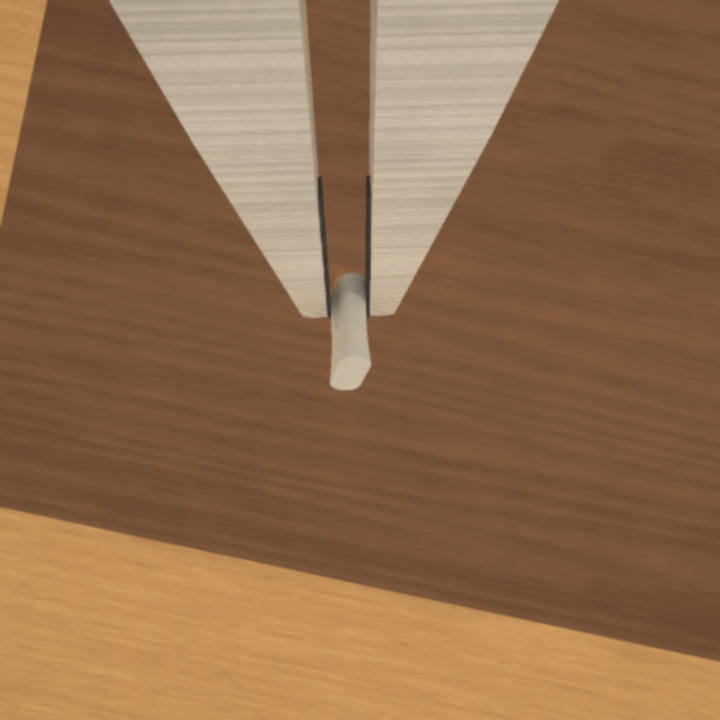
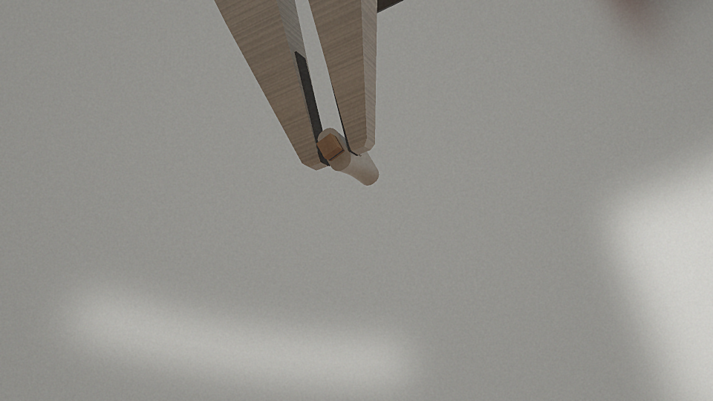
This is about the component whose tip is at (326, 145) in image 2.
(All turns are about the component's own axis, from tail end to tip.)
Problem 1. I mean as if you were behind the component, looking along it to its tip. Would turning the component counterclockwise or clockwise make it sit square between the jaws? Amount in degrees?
Counterclockwise, 16 degrees
